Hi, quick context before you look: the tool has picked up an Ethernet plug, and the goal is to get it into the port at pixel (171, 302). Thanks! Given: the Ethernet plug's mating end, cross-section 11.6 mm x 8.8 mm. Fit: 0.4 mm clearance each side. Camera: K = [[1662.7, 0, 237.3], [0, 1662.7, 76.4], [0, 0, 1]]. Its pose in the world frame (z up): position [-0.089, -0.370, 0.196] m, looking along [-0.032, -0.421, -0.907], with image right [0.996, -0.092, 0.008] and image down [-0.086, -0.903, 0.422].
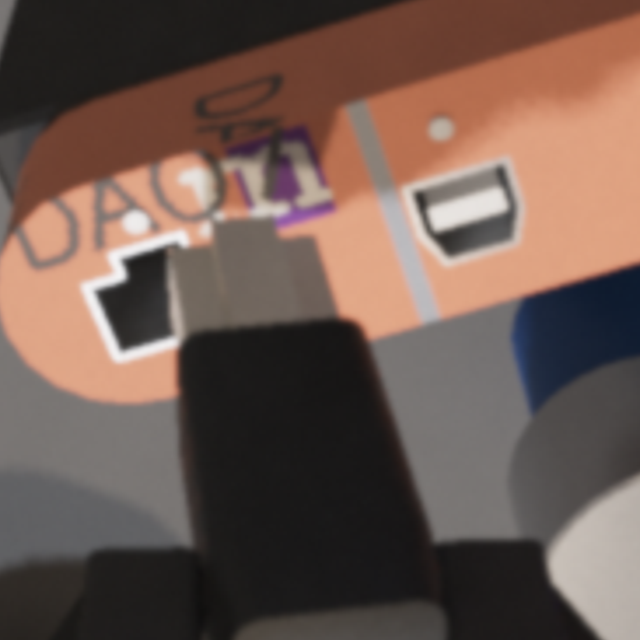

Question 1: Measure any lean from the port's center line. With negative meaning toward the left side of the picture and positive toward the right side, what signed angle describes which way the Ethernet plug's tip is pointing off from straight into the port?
-7°
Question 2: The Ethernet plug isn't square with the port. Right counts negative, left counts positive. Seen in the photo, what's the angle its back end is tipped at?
-7°
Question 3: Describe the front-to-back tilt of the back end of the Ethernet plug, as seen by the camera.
Leaning away from the camera
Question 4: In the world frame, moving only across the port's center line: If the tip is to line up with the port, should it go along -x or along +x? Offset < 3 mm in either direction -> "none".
-x
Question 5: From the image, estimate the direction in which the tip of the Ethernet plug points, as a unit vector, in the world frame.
[-0.12, 0.07, -0.99]
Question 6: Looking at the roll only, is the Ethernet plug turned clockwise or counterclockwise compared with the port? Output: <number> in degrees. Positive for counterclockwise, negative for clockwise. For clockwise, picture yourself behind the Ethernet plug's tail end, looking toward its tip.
-18
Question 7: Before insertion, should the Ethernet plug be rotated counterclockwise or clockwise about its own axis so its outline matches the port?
counterclockwise
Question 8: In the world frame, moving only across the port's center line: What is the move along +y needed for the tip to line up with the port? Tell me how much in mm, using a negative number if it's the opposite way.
-8.3
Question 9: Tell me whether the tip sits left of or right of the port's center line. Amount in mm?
right, 5.9 mm
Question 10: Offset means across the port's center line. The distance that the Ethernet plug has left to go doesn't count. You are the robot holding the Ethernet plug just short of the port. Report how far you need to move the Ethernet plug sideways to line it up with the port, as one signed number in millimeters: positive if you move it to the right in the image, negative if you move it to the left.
-5.9 mm
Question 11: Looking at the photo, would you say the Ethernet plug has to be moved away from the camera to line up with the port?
Yes
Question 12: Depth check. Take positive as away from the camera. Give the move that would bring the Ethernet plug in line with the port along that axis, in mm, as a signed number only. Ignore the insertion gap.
+9.1
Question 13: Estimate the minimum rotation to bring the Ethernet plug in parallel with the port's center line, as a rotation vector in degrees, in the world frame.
[-4, -7, 0]
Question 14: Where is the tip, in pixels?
(242, 273)
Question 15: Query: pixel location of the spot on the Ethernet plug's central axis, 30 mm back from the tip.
(306, 542)
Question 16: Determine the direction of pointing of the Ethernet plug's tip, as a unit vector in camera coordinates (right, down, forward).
[-0.13, -0.47, 0.87]
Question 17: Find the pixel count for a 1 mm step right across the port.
11.5
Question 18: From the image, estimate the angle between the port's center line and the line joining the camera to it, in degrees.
33°
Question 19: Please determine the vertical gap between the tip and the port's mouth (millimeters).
9.7 mm
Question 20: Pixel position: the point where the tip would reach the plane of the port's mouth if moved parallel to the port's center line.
(241, 212)
